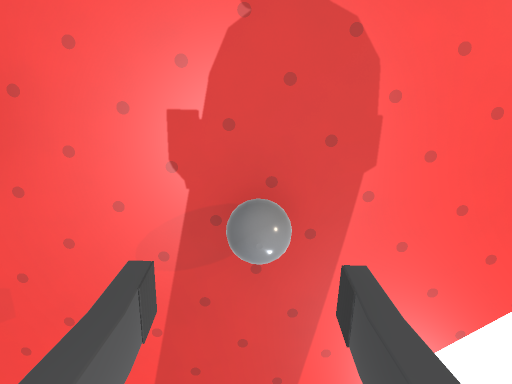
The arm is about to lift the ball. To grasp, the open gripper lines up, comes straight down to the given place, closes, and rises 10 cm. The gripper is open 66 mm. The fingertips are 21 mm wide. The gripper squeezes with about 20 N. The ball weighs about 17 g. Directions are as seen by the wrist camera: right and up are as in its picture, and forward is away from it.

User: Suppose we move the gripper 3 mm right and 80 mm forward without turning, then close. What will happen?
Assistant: It's held firmly, and lifts cleanly.

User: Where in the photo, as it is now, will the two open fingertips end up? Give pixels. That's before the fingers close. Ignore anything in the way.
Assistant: (199, 250) and (313, 253)

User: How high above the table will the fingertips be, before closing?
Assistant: 22 mm
